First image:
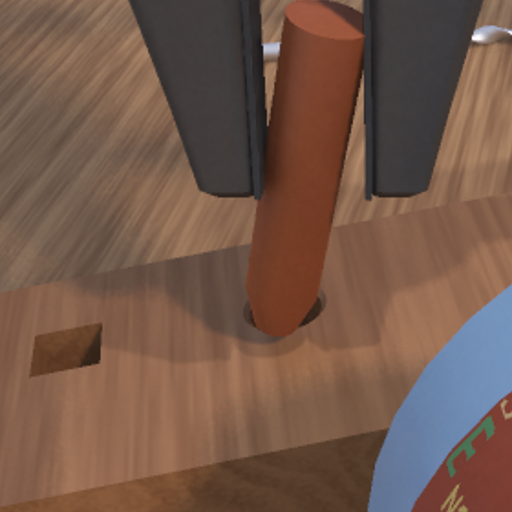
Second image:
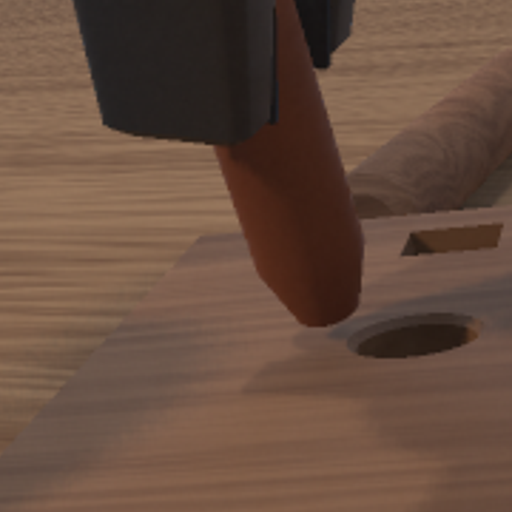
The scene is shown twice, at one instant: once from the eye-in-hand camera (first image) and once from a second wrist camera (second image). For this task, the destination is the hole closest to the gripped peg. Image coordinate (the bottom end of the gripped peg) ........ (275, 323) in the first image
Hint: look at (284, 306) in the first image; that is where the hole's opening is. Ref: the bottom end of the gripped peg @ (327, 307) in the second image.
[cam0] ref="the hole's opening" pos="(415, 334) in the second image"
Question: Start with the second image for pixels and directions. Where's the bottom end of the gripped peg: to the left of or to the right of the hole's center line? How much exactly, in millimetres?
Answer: left, 5.6 mm
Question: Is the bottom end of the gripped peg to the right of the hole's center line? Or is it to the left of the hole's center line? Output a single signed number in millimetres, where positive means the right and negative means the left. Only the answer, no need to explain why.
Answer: -5.6
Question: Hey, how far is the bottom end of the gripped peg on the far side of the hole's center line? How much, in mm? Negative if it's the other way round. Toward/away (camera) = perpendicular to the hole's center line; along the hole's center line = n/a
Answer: 2.1
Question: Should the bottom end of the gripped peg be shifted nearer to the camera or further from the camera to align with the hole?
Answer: nearer
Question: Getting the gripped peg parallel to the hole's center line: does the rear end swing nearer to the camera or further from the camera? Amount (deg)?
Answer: further, 18°
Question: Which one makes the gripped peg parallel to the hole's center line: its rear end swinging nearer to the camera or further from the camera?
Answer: further
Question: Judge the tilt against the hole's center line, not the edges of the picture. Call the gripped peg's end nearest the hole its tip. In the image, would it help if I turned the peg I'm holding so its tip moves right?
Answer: No
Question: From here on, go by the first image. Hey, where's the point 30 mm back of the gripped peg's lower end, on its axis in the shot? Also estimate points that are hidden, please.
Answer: (322, 57)
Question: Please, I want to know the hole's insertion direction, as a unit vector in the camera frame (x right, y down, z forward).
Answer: [0.13, 0.73, 0.67]
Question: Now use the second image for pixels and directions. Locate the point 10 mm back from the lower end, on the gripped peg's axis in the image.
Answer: (287, 182)
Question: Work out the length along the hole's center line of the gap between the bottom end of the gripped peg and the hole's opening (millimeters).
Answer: 2.1 mm
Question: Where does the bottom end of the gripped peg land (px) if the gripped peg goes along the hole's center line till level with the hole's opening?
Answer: (332, 337)
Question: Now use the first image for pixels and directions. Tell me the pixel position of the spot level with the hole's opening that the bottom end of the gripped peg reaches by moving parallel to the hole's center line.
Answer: (279, 339)
